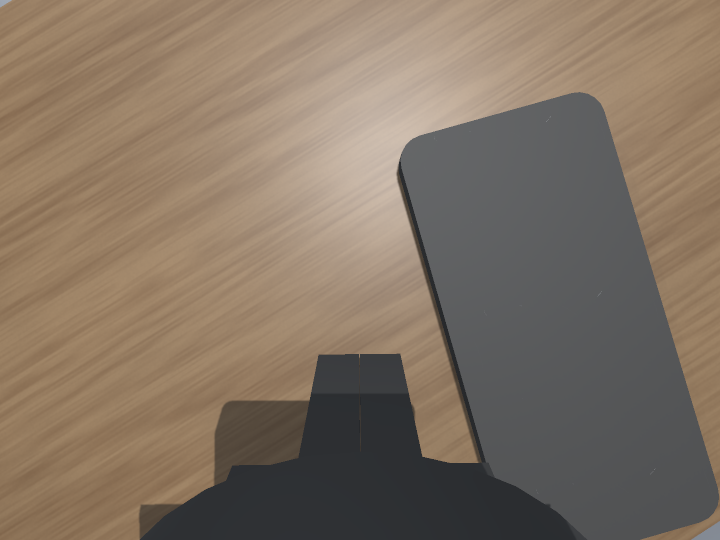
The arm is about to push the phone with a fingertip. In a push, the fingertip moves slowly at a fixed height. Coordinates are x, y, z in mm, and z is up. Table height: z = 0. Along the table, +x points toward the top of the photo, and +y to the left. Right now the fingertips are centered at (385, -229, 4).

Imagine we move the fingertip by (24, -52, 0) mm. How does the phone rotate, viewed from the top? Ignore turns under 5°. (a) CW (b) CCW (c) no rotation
a

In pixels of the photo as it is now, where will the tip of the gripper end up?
(522, 304)

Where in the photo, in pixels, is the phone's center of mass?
(552, 325)

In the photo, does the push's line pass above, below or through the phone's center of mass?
Above it
